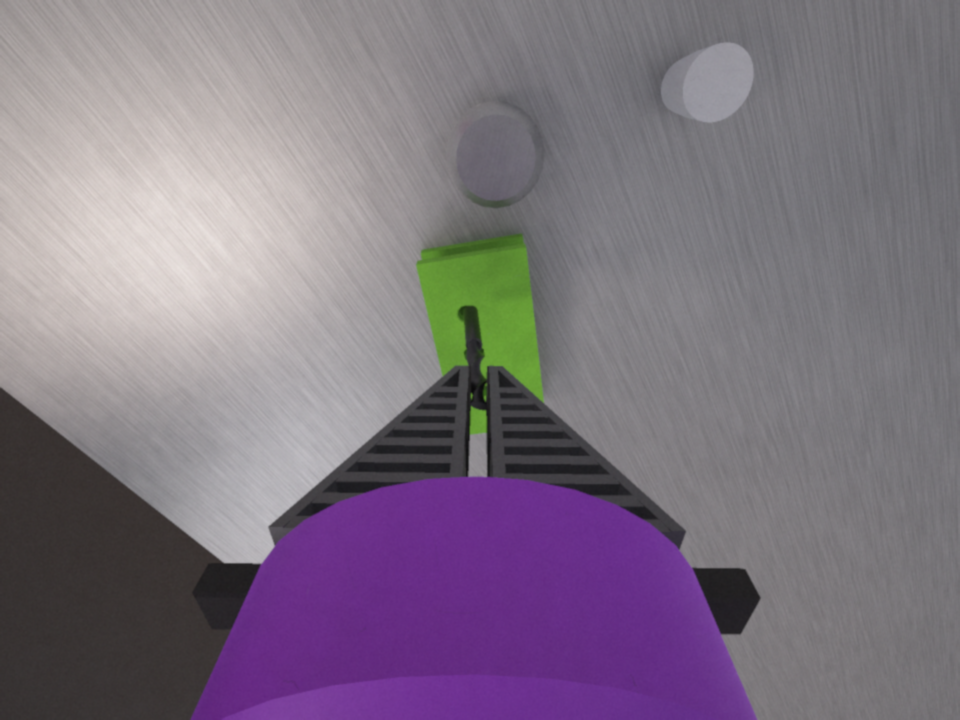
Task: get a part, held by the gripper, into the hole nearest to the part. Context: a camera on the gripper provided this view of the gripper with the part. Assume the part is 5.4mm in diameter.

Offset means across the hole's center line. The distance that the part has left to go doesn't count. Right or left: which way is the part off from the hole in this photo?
It's off to the right.

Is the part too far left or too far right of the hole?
right

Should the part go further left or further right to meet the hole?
left

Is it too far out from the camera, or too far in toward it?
Too far in toward the camera, 6 mm.

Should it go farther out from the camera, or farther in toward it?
Farther out from the camera, 6 mm.

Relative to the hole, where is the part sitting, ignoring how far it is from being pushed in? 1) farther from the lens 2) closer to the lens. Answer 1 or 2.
2

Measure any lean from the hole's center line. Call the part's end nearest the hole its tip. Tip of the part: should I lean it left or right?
Right.

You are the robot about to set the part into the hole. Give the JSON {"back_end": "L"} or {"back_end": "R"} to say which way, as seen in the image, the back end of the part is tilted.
{"back_end": "R"}

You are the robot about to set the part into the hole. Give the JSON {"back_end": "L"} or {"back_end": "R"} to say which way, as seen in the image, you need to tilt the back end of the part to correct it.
{"back_end": "L"}
